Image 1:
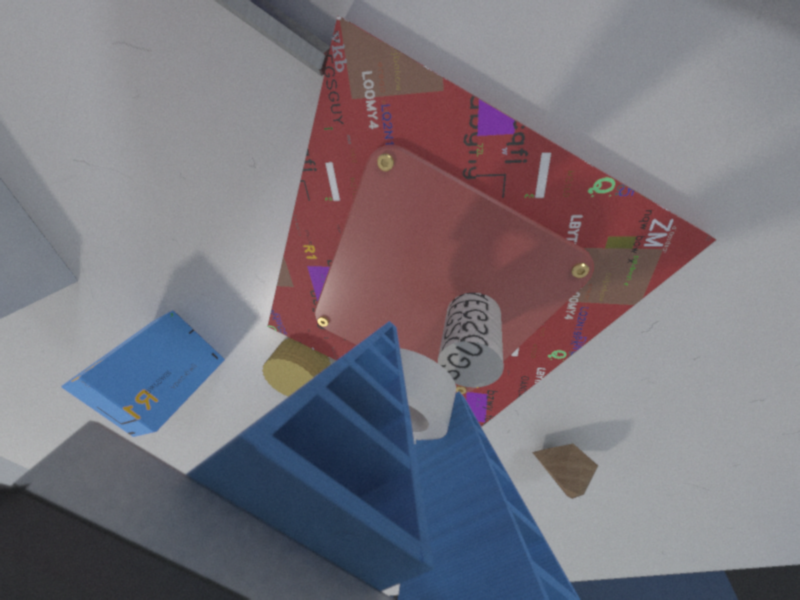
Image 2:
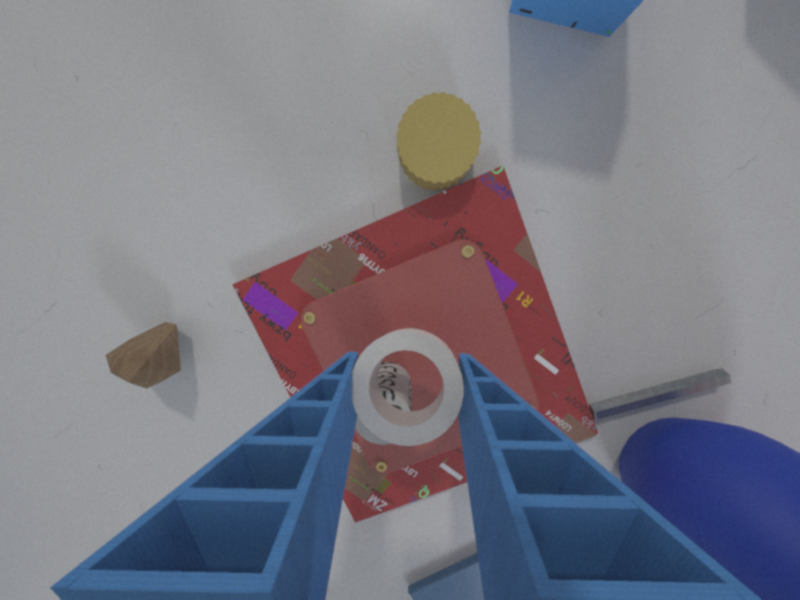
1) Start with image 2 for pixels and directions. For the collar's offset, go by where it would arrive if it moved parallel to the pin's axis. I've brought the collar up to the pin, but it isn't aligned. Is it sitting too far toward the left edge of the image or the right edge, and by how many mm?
The right edge, 7.7 mm

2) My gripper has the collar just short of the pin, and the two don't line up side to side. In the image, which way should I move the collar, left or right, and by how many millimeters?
Left, 7.7 mm

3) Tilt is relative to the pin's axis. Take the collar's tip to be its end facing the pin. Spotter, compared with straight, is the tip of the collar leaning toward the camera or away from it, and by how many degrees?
Away from the camera, 11°

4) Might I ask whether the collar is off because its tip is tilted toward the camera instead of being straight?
No

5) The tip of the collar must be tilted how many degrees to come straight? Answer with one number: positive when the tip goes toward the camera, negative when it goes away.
+11°

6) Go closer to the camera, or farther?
Farther.

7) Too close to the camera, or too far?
Too close.

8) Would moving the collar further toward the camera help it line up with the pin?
No

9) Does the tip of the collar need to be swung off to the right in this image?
No.
